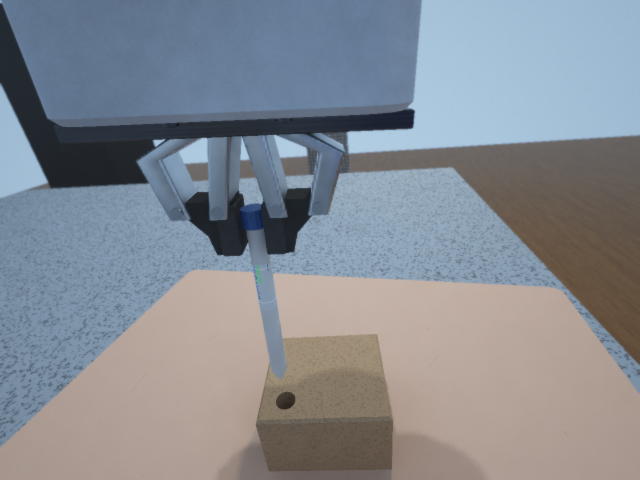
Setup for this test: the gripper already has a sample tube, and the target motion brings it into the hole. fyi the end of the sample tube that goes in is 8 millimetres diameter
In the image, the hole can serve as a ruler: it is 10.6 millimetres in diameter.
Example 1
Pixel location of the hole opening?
[285, 400]
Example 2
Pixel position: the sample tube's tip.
[280, 377]
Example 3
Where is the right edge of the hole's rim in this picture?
[295, 397]
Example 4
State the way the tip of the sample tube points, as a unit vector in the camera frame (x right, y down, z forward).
[0.07, 0.91, 0.42]
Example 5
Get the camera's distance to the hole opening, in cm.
19.1 cm
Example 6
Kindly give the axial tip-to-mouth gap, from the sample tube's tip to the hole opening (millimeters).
16
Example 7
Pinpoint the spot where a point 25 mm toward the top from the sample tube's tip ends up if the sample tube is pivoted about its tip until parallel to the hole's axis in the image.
[273, 341]
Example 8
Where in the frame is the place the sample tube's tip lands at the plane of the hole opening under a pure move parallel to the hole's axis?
[285, 399]
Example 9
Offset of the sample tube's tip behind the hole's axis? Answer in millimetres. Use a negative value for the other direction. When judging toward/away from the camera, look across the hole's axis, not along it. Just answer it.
1
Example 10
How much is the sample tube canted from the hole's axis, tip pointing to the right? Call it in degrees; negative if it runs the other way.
-2
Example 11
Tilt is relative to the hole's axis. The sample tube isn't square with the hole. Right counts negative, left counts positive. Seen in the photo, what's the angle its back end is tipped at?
-2°
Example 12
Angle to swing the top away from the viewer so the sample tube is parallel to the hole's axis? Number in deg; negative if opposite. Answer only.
-1
